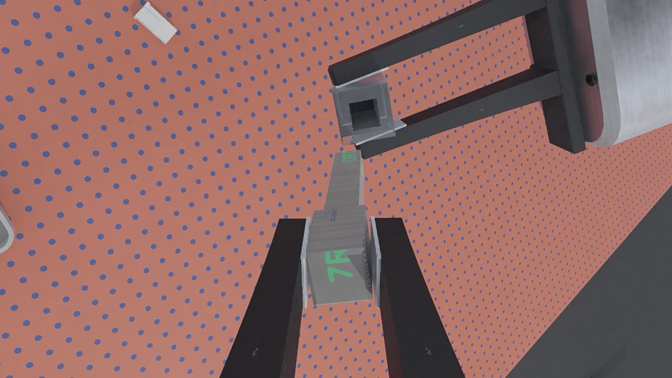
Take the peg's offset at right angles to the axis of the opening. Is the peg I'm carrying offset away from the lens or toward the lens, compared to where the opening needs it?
It's offset away from the lens.
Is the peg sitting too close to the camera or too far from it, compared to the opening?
Too far
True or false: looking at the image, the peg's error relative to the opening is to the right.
False
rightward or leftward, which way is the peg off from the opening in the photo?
leftward
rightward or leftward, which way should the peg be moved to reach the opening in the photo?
rightward
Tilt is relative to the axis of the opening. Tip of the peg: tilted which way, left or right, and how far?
3° to the right
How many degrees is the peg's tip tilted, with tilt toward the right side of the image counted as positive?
3°
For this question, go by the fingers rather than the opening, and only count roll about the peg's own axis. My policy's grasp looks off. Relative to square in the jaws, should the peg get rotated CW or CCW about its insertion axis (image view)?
CW
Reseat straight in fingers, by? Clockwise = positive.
+8°
